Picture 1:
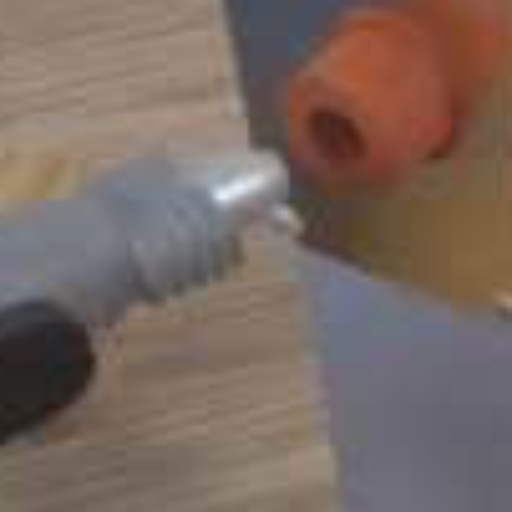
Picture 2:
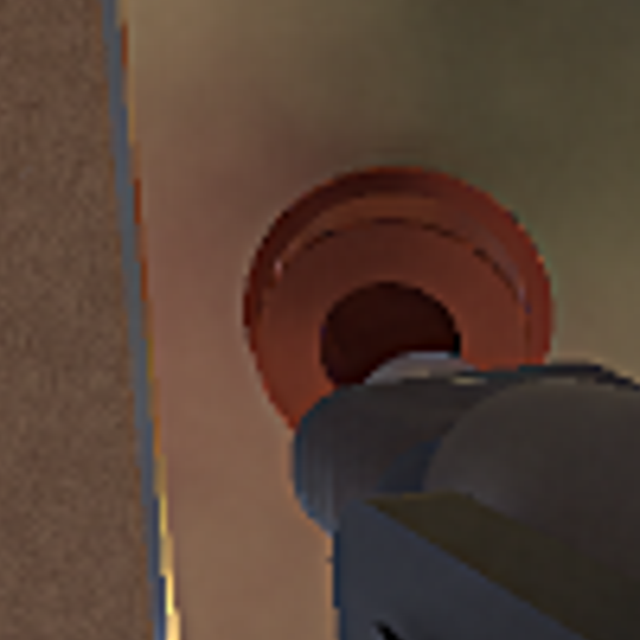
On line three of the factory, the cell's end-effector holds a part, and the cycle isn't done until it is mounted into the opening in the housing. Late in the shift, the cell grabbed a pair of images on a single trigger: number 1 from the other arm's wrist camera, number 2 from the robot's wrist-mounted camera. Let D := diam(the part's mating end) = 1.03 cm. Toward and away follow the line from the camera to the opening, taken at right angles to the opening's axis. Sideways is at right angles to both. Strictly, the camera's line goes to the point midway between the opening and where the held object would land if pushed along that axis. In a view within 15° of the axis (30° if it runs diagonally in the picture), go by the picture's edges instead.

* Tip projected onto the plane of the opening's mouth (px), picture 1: [330, 126]
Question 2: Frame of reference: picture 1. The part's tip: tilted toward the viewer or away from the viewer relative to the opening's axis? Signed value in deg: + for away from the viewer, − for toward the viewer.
-14.7
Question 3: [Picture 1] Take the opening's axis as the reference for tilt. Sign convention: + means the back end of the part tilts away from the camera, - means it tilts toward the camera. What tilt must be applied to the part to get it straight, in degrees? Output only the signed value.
-14.7
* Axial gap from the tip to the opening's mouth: 11.3 mm
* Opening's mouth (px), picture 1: [337, 139]
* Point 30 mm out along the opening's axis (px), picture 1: [194, 264]
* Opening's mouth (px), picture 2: [389, 348]
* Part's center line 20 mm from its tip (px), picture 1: [141, 232]
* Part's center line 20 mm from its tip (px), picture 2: [520, 485]
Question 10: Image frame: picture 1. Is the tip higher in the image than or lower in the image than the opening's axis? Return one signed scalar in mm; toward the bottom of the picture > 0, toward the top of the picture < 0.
-2.0
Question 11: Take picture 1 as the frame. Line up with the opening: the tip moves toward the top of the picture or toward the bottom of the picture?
Down
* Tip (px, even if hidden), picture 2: [401, 407]
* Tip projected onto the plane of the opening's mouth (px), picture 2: [405, 370]
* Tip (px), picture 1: [278, 171]
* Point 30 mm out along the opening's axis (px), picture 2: [374, 455]
